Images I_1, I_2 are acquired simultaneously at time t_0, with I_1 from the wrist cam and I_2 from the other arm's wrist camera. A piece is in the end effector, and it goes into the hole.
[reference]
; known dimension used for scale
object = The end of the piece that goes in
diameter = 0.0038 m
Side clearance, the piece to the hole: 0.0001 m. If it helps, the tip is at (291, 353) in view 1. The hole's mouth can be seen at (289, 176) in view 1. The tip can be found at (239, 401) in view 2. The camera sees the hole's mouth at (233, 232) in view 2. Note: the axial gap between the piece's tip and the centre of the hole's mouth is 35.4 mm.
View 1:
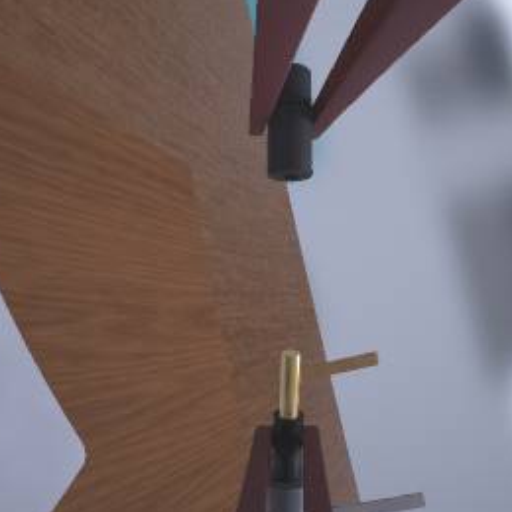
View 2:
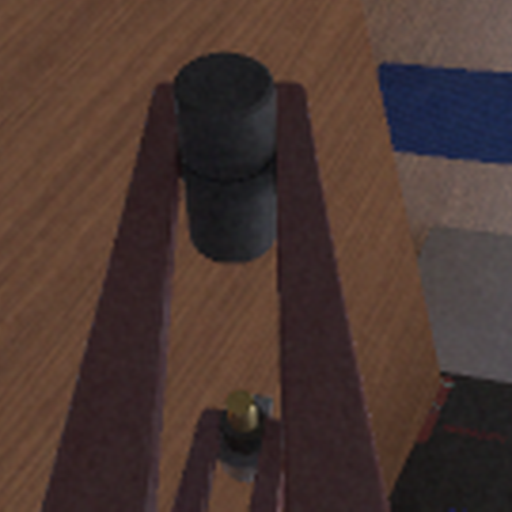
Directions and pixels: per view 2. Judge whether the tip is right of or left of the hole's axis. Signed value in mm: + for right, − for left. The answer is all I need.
-0.8
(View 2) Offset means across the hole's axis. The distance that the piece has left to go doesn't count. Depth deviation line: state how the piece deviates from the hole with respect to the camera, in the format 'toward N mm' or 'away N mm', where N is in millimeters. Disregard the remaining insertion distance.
toward 3.4 mm
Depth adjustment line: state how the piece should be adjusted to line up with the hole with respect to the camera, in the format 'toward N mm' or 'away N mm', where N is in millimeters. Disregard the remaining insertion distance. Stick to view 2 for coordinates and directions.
away 3.4 mm
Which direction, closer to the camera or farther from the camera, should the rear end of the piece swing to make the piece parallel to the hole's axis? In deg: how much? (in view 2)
closer, 15°
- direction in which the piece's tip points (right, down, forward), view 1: [0.05, -1.00, -0.03]
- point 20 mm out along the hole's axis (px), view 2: (240, 324)
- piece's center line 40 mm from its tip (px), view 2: (247, 449)
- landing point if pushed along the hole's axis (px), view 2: (227, 257)
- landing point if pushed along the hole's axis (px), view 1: (289, 172)
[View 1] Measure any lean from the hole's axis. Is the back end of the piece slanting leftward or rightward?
It slants leftward.
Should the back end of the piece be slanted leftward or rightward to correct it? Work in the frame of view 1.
It should be slanted rightward.
